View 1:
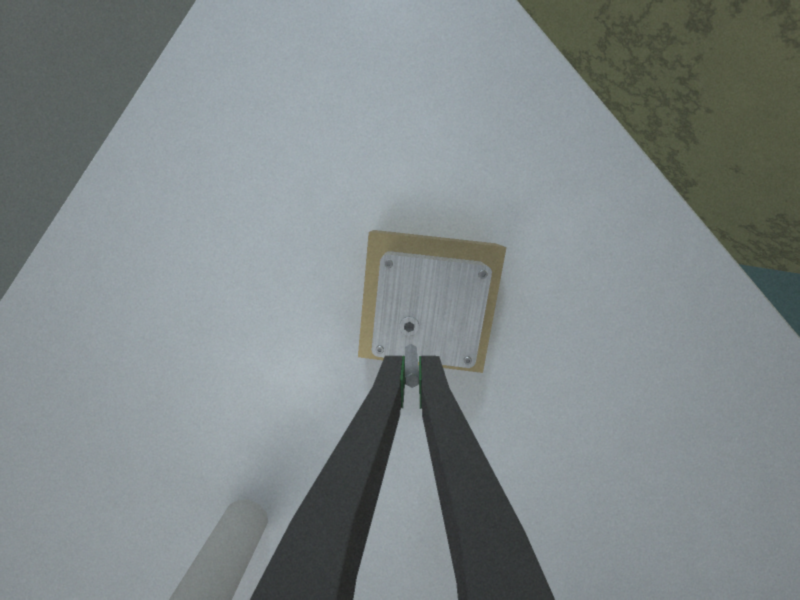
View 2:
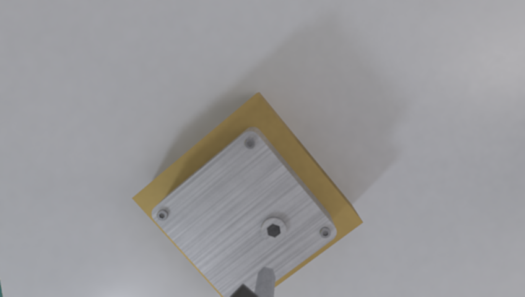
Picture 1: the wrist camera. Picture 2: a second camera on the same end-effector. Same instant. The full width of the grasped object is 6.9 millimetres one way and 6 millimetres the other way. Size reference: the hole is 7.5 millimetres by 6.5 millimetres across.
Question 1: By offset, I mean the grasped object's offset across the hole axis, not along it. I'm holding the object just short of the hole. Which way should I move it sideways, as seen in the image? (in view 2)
Right.

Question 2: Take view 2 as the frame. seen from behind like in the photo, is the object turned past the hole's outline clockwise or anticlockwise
anticlockwise
